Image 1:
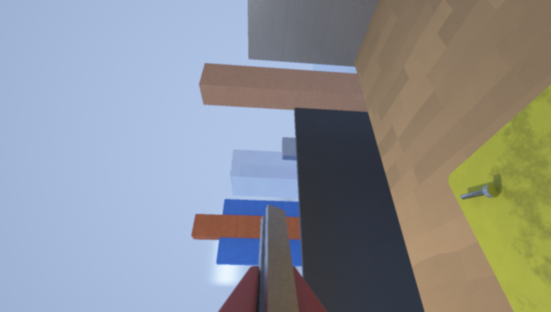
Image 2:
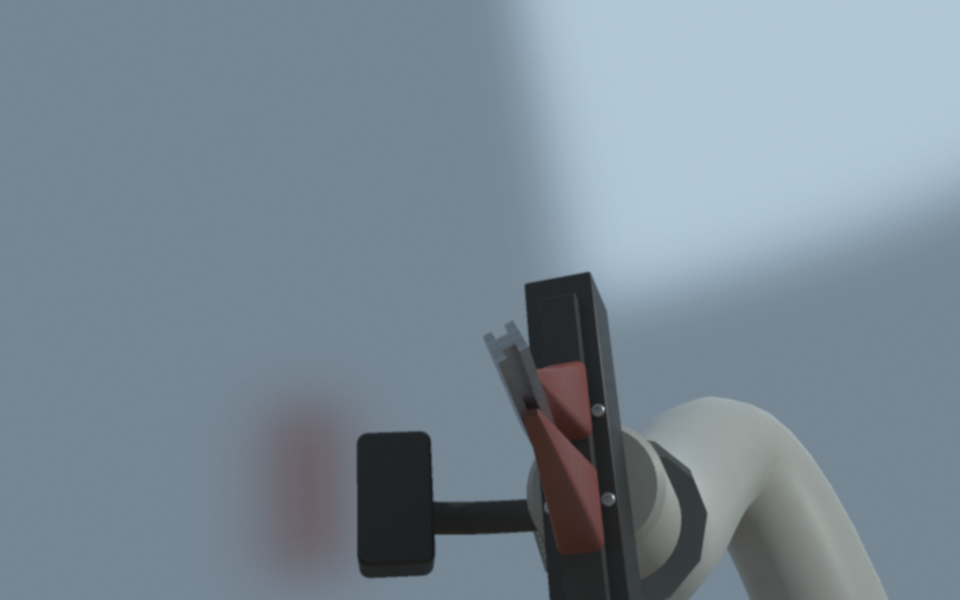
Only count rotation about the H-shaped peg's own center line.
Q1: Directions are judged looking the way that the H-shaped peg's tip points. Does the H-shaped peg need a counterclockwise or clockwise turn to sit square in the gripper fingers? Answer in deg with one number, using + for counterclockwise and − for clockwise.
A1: 23
